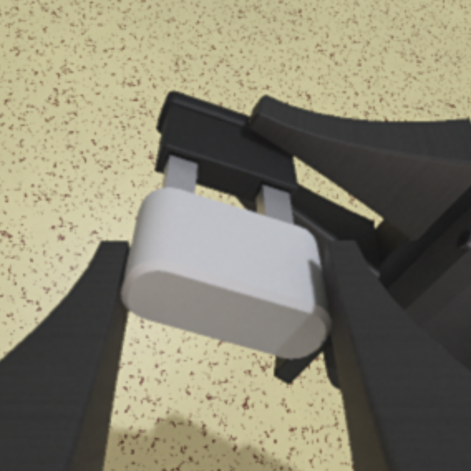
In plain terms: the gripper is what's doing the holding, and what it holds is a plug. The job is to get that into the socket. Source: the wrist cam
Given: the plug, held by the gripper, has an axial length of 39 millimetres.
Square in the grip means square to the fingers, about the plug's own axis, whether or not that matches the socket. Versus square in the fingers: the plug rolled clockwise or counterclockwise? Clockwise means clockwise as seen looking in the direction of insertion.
clockwise
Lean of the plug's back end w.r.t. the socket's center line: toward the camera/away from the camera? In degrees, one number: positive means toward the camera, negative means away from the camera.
0
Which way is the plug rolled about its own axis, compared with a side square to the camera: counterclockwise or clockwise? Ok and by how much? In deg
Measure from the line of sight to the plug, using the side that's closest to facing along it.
clockwise, 21°
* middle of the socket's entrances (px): (227, 180)
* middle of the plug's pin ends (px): (227, 180)
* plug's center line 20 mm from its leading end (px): (227, 239)
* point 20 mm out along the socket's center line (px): (227, 239)
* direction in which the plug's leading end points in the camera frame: [0.02, -0.47, 0.88]
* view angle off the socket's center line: 35°
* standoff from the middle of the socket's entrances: 0 mm
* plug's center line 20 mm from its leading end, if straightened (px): (227, 239)
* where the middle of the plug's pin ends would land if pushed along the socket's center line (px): (227, 179)
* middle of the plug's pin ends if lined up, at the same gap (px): (227, 180)
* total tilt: 0°
